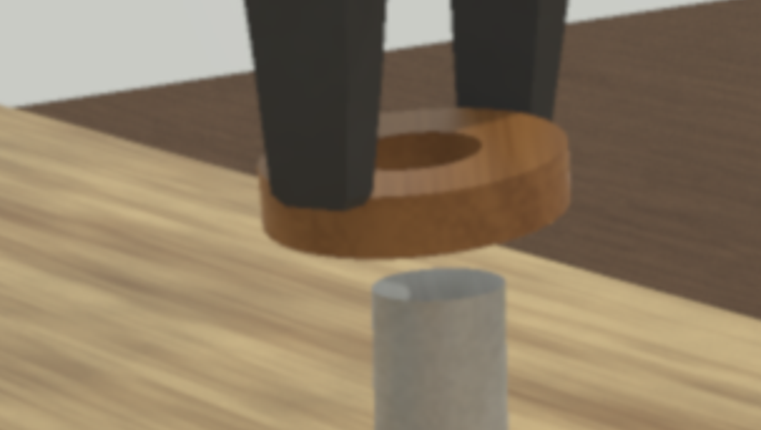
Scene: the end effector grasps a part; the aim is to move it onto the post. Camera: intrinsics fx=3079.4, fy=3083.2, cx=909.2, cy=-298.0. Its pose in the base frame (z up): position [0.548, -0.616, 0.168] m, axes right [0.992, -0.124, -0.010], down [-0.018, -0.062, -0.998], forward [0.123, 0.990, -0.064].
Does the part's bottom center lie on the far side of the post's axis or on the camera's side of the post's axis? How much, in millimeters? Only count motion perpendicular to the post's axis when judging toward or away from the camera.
3 mm to the far side
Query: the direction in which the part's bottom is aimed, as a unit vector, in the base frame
[0.04, 0.07, -1.00]
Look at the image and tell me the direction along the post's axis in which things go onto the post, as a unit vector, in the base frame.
[0.00, 0.00, -1.00]
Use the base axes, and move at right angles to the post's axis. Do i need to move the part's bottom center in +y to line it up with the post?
no
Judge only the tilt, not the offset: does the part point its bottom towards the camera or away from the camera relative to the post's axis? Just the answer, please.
away
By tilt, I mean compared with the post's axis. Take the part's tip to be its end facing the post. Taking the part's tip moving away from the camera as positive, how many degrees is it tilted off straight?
4°
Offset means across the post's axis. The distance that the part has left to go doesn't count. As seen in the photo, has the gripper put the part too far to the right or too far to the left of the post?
It has put it too far to the left.
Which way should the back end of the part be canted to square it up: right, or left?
It should be canted right.
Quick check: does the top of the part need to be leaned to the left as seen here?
No.
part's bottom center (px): [417, 211]
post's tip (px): [438, 284]
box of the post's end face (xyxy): [371, 267, 505, 301]
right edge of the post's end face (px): [505, 280]
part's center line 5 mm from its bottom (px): [415, 173]
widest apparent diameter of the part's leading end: 309 px
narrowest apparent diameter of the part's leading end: 89 px
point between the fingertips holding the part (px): [417, 178]
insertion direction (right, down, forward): [0.01, 1.00, 0.06]
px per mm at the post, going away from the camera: 1.9
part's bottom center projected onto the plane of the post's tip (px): [419, 279]
